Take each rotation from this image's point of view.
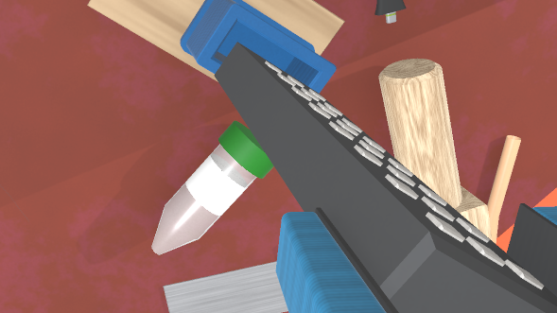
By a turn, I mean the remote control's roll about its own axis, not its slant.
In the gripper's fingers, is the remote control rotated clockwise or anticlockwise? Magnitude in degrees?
clockwise, 31 deg
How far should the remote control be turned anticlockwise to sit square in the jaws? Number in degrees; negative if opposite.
31
